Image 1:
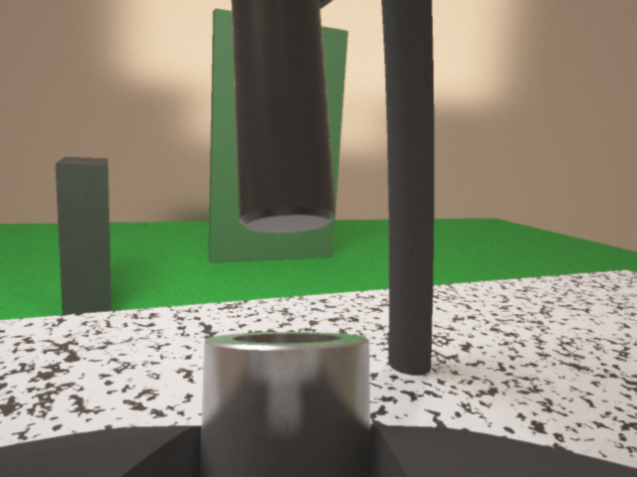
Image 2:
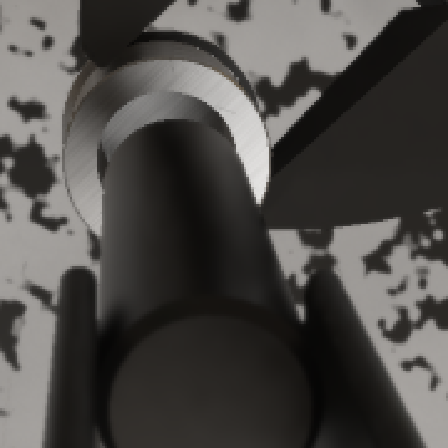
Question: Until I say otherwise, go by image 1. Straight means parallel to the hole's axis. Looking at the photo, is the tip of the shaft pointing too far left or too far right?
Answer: It's pointing too far right.
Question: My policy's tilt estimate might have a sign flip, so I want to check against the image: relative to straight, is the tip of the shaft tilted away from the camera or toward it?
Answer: The tip is tilted toward the camera.
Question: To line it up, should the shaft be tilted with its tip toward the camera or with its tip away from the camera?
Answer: Tilt it 3° with its tip away from the camera.
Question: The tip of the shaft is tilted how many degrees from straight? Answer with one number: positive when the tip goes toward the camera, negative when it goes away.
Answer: +3°
